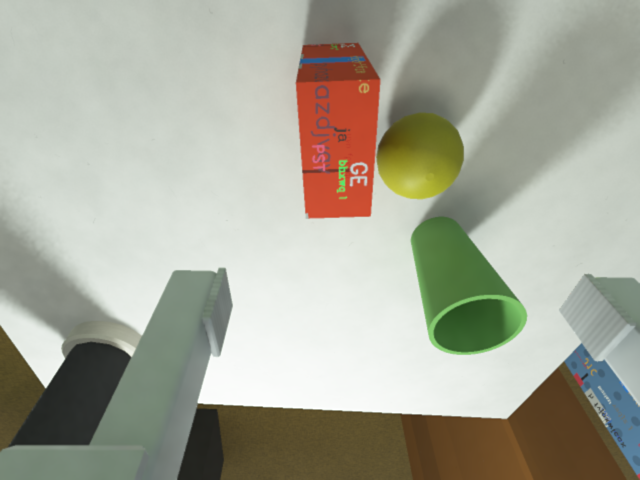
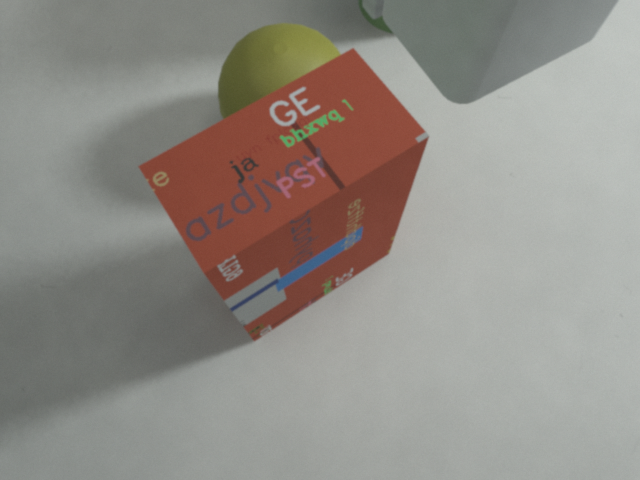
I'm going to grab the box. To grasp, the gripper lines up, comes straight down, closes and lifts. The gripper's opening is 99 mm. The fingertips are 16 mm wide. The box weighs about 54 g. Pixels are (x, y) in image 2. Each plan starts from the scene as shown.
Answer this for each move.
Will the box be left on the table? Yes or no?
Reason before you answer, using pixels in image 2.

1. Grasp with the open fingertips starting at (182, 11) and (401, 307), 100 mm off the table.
Way in: clear.
Between the pads: nothing. They close 8 mm short of it.
Answer: Yes

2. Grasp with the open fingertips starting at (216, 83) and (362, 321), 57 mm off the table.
Way in: clear.
The fingers overlap it by 36 mm from their tips.
Width at the pads: 35 mm
Once gripped, the pads press on it head-on.
Weight: about 54 g
Center of mass: (295, 221), 1 mm horizontally from the middle of where it's gripped
The pads can hold that.
Answer: No

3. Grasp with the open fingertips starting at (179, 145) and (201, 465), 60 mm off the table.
Way in: clear.
The fingers overlap it by 33 mm from their tips.
They meet a corner or a slope.
That's too steep for friction to hold.
Answer: Yes

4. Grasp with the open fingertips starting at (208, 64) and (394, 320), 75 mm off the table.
Way in: clear.
The fingers overlap it by 17 mm from their tips.
Width at the pads: 34 mm
Once gripped, the pads press on it head-on.
Weight: about 54 g
Center of mass: (295, 221), 2 mm horizontally from the middle of where it's gripped
The pads can hold that.
Answer: No

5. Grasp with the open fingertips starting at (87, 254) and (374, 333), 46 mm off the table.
Way in: clear.
The fingers overlap it by 47 mm from their tips.
They meet a corner or a slope.
That's too steep for friction to hold.
Answer: Yes
